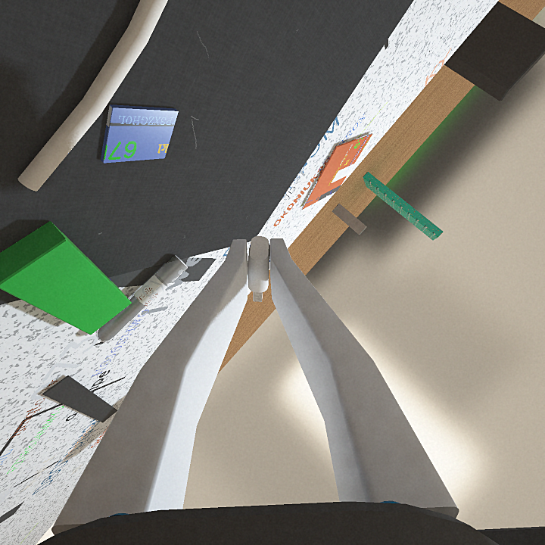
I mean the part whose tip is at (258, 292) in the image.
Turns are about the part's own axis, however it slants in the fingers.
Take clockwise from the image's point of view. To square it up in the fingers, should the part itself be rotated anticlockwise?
yes
